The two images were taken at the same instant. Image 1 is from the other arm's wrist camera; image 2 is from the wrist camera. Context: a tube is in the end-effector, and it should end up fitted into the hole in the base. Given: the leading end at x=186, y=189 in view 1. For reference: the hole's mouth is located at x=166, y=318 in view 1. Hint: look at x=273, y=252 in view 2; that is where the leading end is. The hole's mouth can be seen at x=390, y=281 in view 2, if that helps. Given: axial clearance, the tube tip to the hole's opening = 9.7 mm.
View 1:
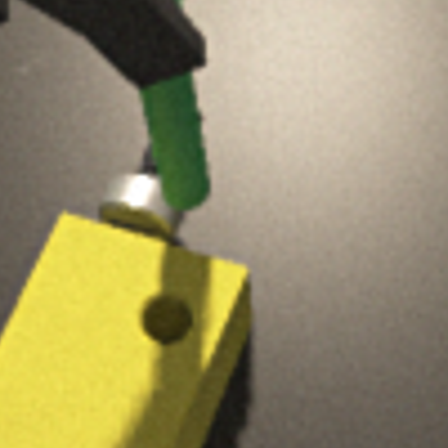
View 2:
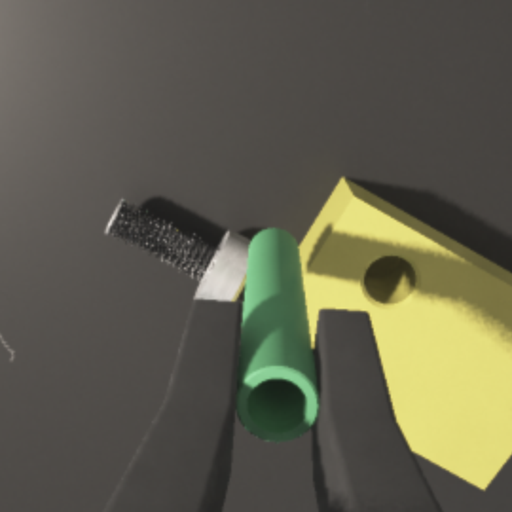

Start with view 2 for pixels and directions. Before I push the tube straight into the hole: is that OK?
No. Move the tube 25.7 mm to the right and 19.0 mm away from the viewer. Then push it straight in.

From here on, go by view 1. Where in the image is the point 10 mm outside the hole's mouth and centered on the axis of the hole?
x=162, y=299

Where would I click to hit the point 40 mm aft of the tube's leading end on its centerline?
x=168, y=95

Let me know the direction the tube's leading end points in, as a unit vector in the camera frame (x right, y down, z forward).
[0.02, 0.32, 0.95]

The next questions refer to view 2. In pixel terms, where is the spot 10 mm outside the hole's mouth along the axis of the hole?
x=396, y=293

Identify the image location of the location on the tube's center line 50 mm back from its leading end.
x=275, y=325

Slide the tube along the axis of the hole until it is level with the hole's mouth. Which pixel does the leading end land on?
x=273, y=242

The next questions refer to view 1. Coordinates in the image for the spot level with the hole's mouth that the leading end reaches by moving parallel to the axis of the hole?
x=189, y=209

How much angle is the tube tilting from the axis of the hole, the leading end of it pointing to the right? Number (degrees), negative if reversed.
1
